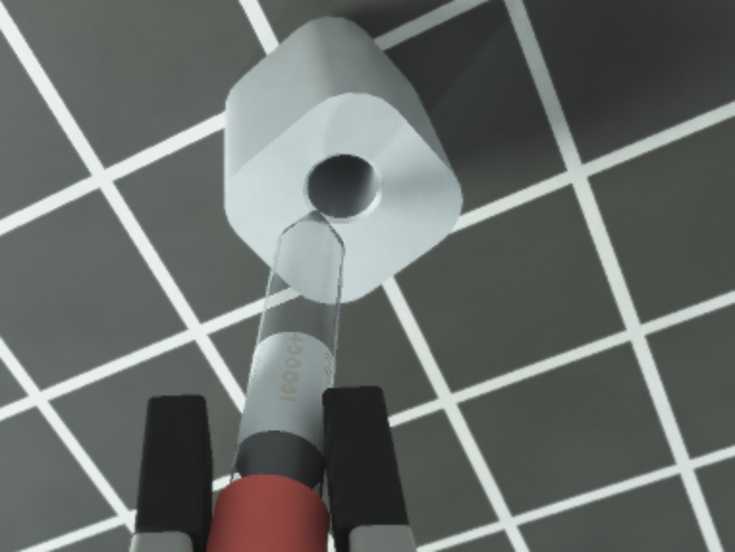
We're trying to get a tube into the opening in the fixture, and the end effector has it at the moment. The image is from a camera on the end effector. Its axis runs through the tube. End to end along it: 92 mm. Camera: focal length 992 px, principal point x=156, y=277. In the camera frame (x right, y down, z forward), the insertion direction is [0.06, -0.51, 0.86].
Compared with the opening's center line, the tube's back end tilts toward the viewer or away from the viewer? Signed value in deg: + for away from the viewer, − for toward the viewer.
+3
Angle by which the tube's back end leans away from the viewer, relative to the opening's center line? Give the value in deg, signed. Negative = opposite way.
+3
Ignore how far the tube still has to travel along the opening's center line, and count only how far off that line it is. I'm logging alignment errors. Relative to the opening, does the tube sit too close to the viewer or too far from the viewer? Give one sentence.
It sits too far from the viewer.
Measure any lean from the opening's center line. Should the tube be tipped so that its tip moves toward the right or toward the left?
Its tip should move toward the left.
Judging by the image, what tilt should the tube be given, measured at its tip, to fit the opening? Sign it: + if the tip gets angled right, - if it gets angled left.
-9°
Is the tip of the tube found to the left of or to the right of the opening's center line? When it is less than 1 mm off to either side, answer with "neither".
left
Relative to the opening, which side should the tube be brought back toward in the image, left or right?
Right
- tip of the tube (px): x=314, y=217
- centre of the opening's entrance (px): x=343, y=188
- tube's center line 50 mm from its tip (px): x=291, y=380
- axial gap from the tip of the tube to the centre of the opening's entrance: 6.5 mm
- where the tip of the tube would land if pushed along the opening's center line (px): x=312, y=203
